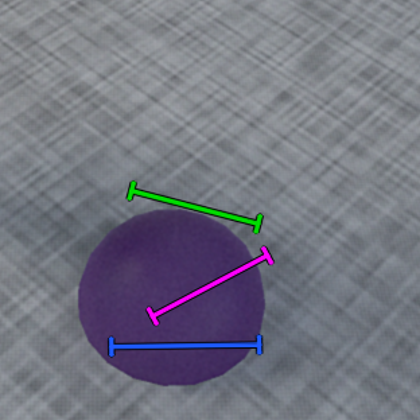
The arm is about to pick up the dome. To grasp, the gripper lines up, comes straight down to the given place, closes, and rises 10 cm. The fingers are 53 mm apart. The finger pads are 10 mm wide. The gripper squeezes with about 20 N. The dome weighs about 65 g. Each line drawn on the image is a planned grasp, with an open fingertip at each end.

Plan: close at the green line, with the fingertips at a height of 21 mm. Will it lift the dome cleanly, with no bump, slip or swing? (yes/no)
no
